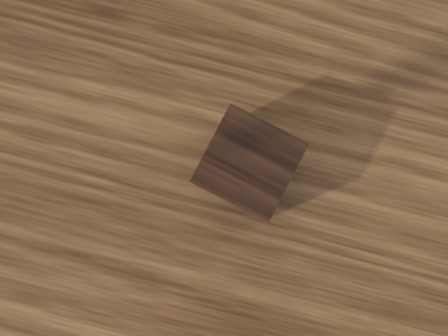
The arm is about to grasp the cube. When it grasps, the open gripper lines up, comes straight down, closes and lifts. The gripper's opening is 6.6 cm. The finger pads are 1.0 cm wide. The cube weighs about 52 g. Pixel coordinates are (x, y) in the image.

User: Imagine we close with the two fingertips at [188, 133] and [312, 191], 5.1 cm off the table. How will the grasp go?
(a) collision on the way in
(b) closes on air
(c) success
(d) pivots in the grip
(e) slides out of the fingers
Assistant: b
